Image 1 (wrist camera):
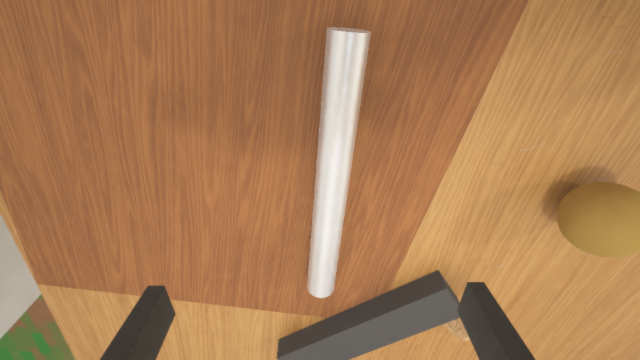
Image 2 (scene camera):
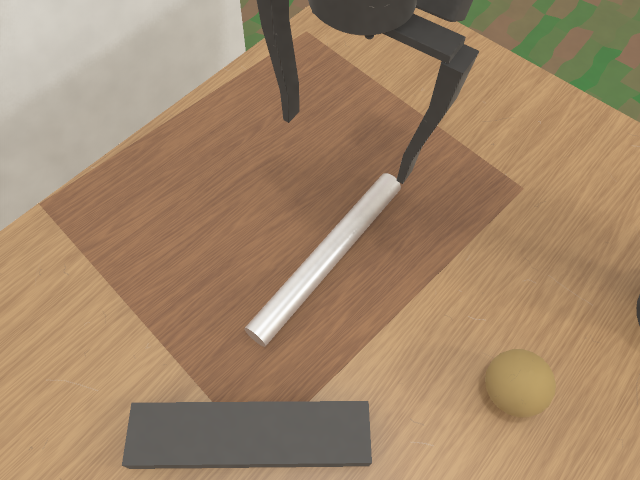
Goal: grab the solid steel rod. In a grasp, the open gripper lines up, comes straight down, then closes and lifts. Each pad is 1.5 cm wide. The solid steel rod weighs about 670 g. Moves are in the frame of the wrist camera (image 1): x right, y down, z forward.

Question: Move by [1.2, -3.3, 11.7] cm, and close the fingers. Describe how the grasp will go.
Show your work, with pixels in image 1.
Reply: Open fingertips: [268, 189] and [402, 188]
Their height above the table: 0.9 cm
Way in: clear.
The fingers overlap it by 1.4 cm from their tips.
Width at the pads: 2.3 cm
Once gripped, the pads press on it head-on.
Weight: about 670 g
Center of mass: [331, 189], 0.1 cm horizontally from the middle of where it's gripped
The pads can hold that.
Answer: It's held firmly, and lifts cleanly.
